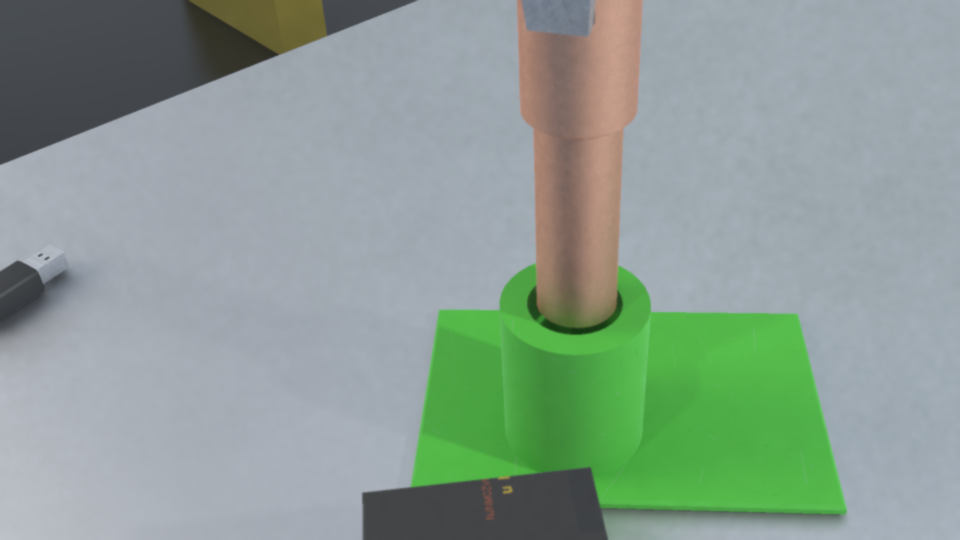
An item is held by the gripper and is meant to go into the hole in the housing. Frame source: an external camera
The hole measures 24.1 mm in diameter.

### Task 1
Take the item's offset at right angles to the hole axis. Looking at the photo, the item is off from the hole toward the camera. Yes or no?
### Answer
Yes

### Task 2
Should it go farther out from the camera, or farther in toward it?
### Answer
Farther out from the camera, 1.0 mm.
